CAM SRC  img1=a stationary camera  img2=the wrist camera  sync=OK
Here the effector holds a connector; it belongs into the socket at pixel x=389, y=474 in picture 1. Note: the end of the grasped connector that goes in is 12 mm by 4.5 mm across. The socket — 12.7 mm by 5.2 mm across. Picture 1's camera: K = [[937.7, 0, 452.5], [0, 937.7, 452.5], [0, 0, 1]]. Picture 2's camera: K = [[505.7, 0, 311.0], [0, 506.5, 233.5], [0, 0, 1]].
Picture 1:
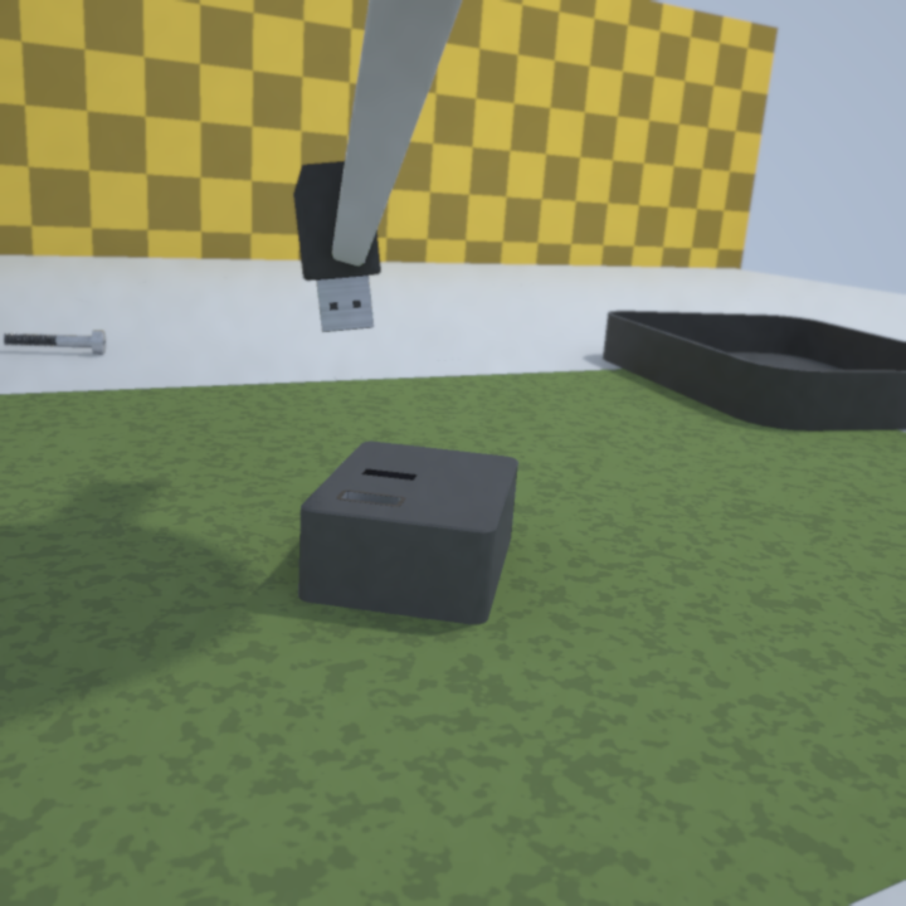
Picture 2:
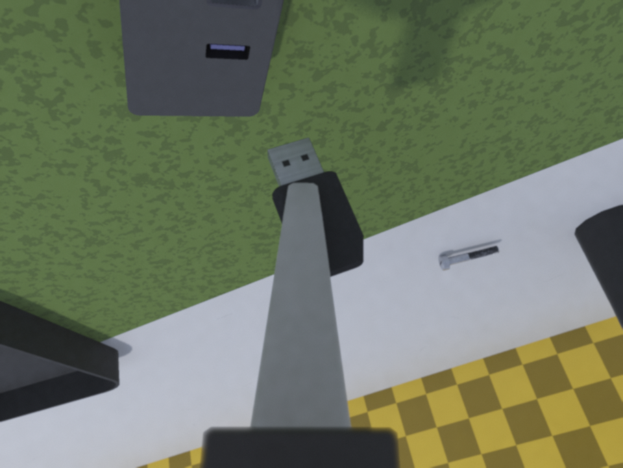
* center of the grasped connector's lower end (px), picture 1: (348, 330)
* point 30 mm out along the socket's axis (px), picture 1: (396, 349)
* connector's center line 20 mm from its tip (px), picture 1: (338, 242)
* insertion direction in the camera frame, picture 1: [-0.07, 0.96, 0.28]
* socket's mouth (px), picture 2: (227, 51)
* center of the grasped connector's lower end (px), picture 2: (288, 147)
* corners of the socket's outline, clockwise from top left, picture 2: (206, 43), (250, 45), (248, 60), (205, 58)
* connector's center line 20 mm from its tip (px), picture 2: (314, 210)
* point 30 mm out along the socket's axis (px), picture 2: (243, 131)
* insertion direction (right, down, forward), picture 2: [-0.21, -0.86, 0.47]
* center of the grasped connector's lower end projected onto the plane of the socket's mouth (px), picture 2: (267, 62)
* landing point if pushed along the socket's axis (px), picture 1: (343, 464)
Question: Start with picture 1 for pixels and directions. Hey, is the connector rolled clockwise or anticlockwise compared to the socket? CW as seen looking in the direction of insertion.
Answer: anticlockwise
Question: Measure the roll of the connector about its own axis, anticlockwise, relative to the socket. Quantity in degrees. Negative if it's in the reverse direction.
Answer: 13
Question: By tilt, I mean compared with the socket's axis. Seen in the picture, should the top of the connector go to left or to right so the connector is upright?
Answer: right
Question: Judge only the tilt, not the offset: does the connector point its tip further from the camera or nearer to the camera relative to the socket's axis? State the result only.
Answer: nearer
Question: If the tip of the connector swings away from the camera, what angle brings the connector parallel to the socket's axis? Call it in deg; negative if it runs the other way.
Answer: 8
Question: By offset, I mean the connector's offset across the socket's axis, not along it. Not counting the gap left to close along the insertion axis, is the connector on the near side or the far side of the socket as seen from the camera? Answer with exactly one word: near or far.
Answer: far
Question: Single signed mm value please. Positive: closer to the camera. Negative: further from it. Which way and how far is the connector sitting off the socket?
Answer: -6.0
